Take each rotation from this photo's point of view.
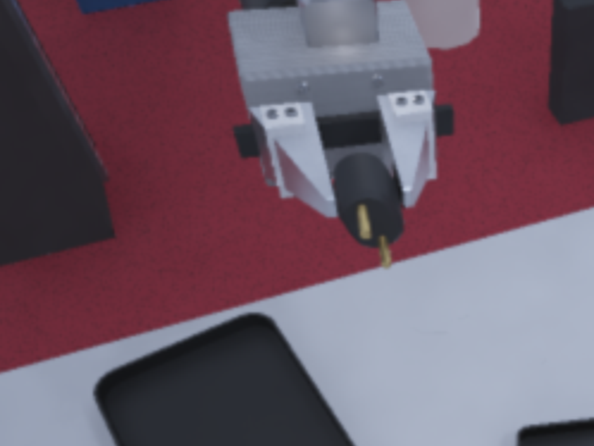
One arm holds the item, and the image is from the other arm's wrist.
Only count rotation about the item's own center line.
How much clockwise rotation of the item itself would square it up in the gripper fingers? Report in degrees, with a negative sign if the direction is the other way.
22
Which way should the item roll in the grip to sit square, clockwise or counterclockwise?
clockwise
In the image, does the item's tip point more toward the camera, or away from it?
toward
